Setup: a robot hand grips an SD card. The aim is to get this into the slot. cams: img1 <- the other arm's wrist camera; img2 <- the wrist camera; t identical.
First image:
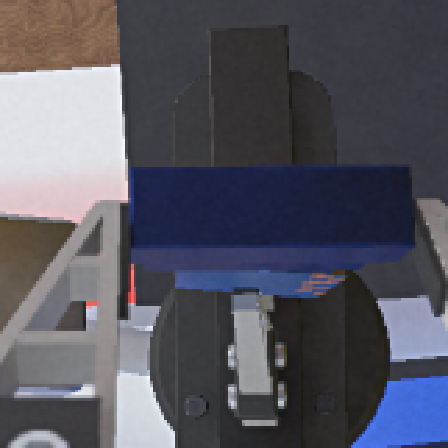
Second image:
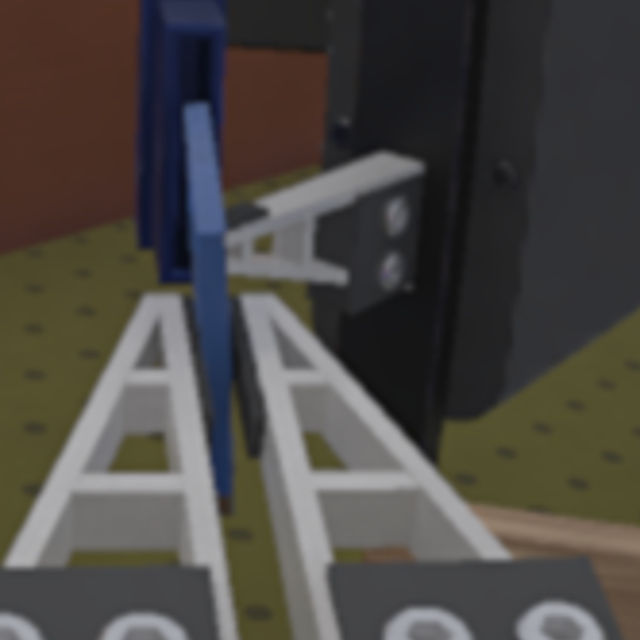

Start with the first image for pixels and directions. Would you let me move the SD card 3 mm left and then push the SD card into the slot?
Not yet. Swing the SD card's back end 3° down in the image, pivoting on its leading end. Twist it 5° clockwise, as seen from its back end. Then make that move, and slide it straight in.
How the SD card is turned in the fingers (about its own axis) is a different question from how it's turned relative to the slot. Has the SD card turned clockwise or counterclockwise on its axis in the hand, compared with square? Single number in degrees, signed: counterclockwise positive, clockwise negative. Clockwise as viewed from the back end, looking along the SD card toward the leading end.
+5
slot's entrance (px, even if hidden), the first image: (251, 248)
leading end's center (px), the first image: (263, 264)
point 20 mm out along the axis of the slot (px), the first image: (238, 273)
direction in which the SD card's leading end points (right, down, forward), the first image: [-0.07, -0.15, -0.99]
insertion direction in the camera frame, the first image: [-0.04, -0.20, -0.98]
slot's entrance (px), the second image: (192, 158)
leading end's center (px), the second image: (201, 226)
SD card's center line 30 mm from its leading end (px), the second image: (215, 369)
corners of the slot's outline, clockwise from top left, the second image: (182, 39), (210, 40), (201, 272), (174, 272)
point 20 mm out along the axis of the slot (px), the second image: (211, 226)
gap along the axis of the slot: 12 mm
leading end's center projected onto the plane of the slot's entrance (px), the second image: (190, 185)
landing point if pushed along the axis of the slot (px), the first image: (273, 247)
